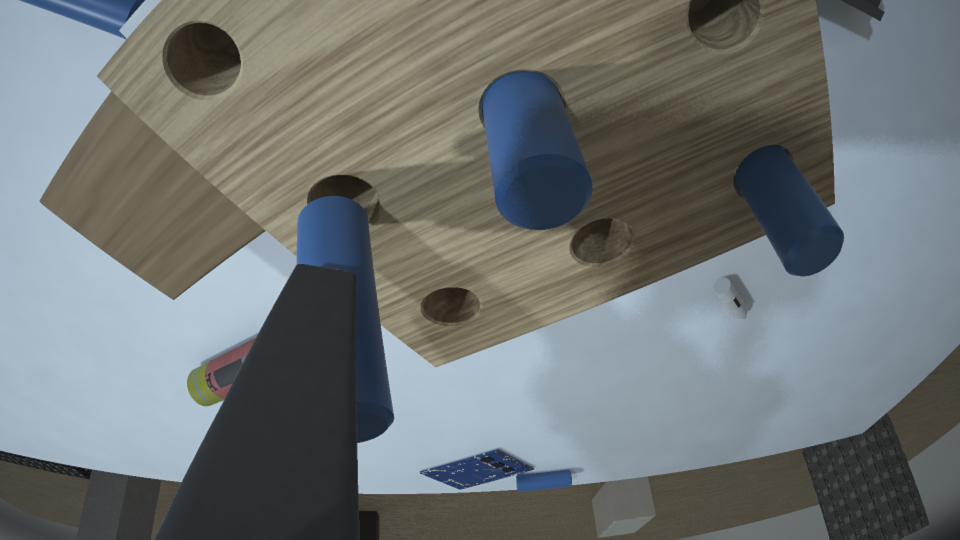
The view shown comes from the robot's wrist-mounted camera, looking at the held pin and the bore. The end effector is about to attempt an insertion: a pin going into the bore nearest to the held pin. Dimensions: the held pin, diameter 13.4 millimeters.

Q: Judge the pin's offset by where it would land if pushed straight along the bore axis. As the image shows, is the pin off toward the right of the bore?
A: No

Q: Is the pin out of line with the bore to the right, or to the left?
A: left

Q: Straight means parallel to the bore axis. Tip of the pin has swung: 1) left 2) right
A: 1

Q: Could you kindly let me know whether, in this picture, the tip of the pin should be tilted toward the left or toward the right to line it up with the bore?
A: The tip should be tilted toward the right.
